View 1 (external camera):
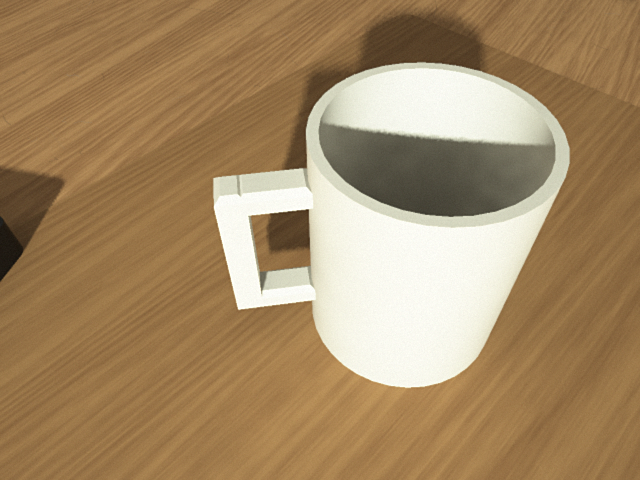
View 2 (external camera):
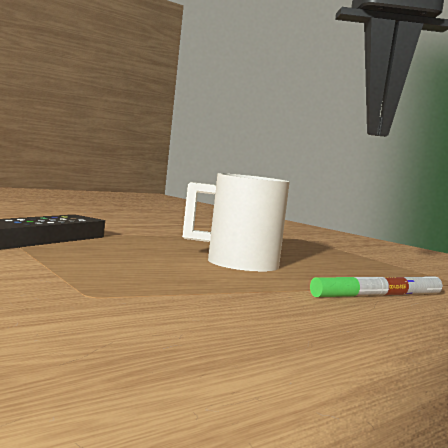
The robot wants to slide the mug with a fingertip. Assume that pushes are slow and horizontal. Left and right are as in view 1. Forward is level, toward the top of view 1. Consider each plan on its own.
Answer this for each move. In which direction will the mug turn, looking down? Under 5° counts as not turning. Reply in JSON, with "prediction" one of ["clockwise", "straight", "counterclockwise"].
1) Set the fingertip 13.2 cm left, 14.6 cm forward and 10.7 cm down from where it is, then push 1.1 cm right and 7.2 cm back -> {"prediction": "straight"}
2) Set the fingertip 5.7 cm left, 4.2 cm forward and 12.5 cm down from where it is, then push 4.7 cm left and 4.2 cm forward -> {"prediction": "counterclockwise"}
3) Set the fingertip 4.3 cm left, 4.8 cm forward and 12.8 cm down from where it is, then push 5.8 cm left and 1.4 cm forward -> {"prediction": "straight"}
